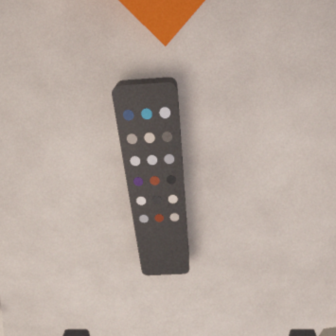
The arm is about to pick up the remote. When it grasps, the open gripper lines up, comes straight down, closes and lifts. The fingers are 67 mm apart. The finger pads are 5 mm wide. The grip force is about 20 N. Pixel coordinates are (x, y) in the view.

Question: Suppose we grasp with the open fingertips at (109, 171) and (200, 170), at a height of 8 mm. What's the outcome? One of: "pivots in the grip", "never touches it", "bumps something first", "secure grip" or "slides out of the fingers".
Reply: secure grip
